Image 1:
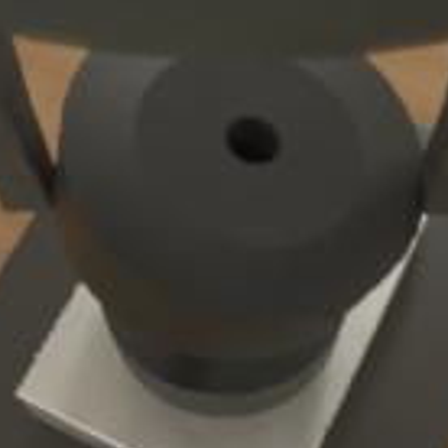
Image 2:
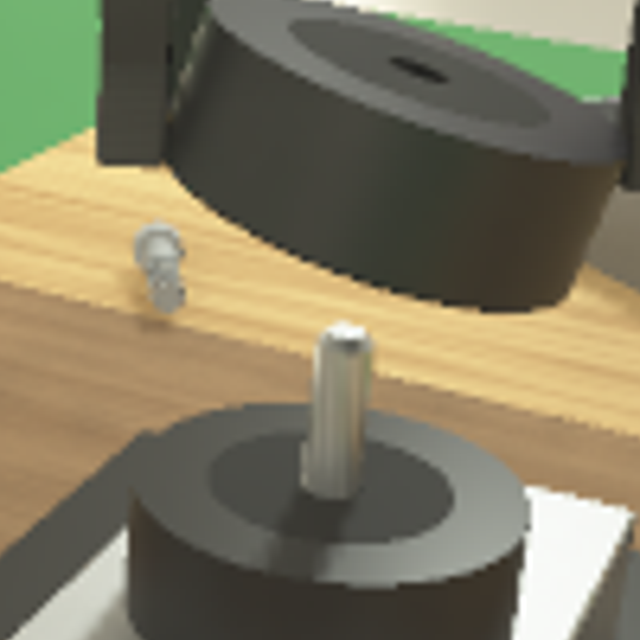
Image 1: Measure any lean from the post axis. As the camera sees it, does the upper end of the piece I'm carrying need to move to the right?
No
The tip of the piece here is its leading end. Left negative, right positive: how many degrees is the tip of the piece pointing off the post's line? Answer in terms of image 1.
-14°
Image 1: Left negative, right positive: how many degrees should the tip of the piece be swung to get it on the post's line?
14°
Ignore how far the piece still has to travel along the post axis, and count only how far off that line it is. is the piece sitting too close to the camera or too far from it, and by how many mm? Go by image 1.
too close to the camera, 6.0 mm
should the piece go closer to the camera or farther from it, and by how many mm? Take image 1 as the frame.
farther from the camera, 6.0 mm
